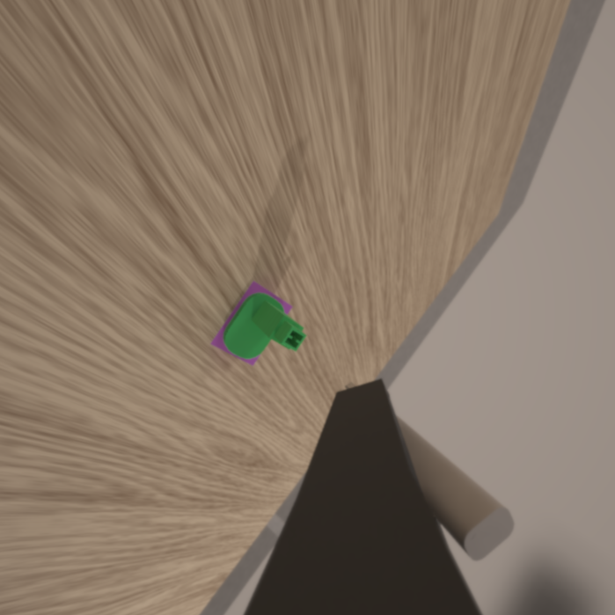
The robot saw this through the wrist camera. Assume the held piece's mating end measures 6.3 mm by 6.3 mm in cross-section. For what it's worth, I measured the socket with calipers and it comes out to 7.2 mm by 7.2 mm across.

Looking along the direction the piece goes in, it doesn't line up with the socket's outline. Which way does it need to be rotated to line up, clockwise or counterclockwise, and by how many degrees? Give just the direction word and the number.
counterclockwise 26.5

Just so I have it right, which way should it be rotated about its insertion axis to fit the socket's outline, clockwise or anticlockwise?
Anticlockwise

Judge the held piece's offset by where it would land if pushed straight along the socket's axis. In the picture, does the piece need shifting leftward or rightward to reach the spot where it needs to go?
It needs shifting rightward.

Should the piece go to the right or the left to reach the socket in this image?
The right

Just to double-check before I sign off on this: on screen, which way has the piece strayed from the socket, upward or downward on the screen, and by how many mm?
Upward, 4 mm

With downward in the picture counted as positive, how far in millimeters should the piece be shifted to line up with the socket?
+4 mm

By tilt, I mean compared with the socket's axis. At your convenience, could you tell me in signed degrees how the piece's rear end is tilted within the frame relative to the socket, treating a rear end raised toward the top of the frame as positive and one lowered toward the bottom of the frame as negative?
+7.4°

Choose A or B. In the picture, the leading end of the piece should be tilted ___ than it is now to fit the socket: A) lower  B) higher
B

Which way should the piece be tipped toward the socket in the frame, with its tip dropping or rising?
rising

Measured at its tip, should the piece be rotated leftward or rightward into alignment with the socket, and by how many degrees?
Leftward, 7.8°

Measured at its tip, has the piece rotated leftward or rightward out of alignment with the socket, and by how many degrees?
Rightward, 7.8°
